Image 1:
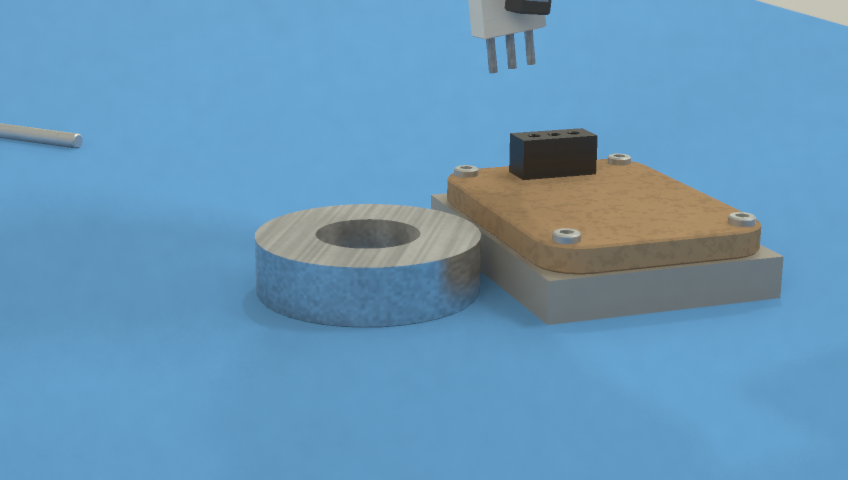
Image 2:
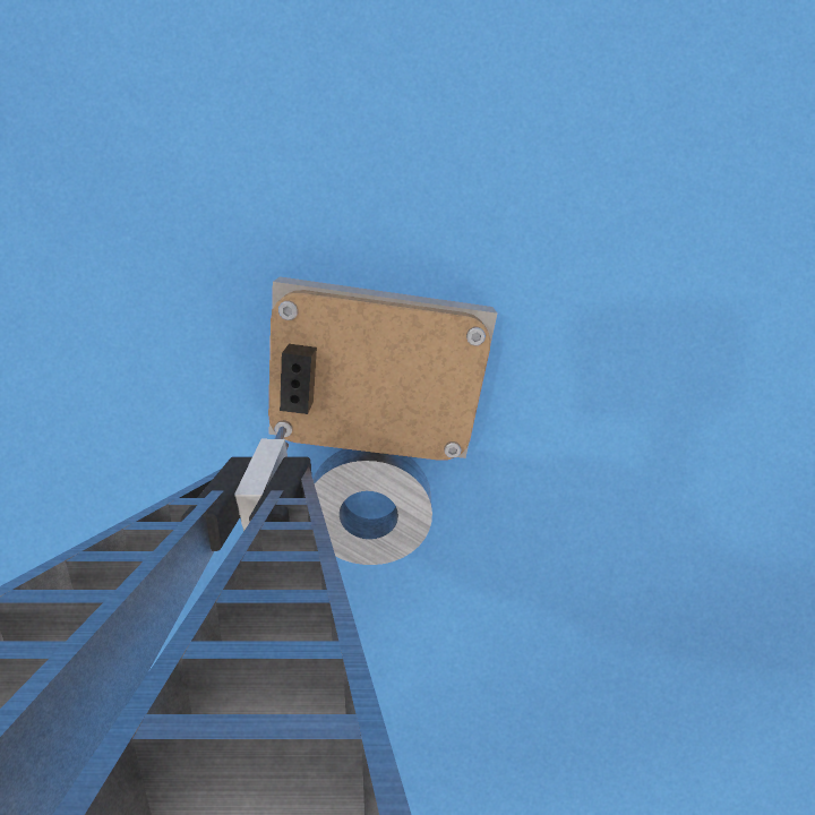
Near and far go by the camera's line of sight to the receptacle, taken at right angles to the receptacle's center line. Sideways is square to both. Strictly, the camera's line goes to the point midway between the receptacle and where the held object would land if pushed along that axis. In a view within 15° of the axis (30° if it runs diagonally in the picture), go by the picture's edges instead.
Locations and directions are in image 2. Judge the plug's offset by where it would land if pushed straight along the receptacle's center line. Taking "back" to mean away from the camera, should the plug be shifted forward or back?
forward

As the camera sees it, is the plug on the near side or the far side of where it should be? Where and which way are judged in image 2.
the far side

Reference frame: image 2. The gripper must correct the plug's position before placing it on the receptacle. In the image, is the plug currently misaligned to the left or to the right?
To the right

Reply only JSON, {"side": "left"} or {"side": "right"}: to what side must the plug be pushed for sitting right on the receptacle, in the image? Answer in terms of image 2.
{"side": "left"}

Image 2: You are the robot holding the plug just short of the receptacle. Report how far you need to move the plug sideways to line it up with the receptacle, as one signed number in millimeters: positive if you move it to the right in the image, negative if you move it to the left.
-5 mm

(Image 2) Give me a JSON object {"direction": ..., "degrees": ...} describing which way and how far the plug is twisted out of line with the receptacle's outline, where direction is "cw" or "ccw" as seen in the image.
{"direction": "ccw", "degrees": 8}

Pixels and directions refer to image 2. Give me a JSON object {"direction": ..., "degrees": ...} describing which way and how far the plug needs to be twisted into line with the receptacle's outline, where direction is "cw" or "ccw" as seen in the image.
{"direction": "cw", "degrees": 8}

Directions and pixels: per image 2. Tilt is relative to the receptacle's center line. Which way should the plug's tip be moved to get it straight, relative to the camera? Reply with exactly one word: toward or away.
away

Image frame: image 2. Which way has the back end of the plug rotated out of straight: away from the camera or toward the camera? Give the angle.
Away from the camera, 6°
